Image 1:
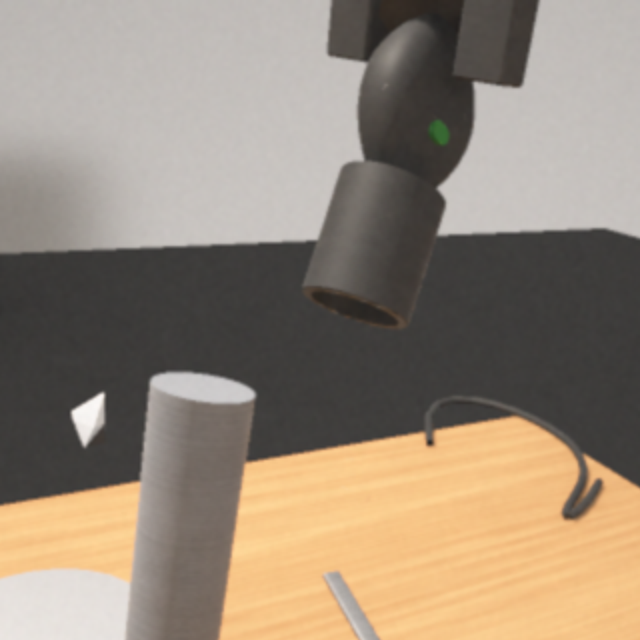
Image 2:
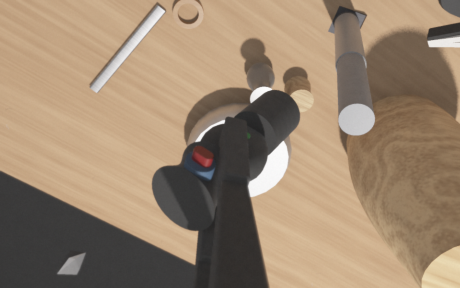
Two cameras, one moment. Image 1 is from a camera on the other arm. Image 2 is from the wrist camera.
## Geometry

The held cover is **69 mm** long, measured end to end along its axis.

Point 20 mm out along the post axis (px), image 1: [220, 250]
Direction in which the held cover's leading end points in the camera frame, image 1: [-0.30, 0.95, -0.01]

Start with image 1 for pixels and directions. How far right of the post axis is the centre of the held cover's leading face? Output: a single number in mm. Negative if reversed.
22.0
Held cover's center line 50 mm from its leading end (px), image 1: [439, 43]
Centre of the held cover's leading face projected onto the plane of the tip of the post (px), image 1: [343, 374]

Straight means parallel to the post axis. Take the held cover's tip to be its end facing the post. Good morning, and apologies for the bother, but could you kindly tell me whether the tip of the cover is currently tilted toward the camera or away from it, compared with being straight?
Toward
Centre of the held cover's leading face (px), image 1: [355, 309]
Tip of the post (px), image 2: [356, 119]

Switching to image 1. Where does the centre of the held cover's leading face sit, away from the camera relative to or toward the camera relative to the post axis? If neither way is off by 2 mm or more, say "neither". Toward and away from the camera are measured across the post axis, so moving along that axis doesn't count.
Away
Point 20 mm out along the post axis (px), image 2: [358, 142]
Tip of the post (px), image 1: [203, 387]
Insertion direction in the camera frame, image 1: [-0.19, 0.92, 0.33]
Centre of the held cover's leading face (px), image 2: [278, 111]

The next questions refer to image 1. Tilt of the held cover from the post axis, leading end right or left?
Left

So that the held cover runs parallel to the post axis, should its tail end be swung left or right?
Left
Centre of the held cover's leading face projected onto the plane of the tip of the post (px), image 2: [280, 100]
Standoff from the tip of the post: 11.9 mm

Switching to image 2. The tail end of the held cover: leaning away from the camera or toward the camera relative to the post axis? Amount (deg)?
Away, 1 deg
